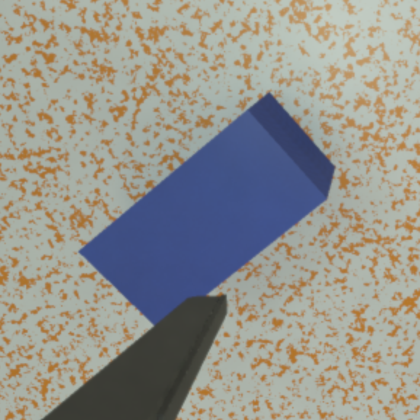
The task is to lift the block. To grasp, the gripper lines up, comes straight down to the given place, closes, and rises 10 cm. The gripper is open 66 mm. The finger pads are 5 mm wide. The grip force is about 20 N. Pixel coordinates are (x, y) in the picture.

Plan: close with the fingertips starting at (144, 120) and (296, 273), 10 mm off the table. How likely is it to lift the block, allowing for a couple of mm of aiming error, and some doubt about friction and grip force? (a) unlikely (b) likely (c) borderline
b
